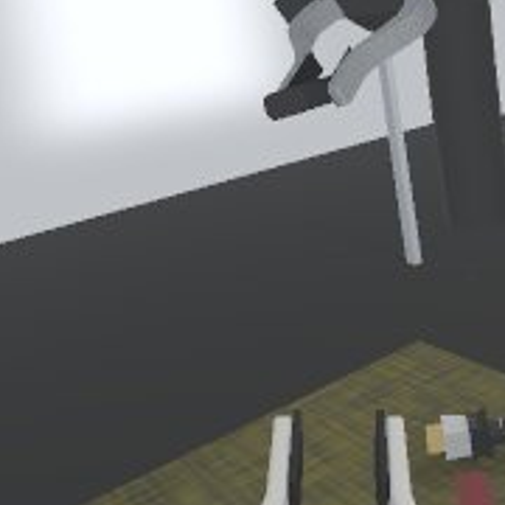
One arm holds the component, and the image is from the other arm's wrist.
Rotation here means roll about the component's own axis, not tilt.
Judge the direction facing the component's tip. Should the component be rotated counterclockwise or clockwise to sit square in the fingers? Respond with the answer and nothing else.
clockwise
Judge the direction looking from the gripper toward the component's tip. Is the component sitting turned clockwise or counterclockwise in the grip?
clockwise
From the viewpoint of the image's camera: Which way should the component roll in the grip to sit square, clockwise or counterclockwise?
clockwise
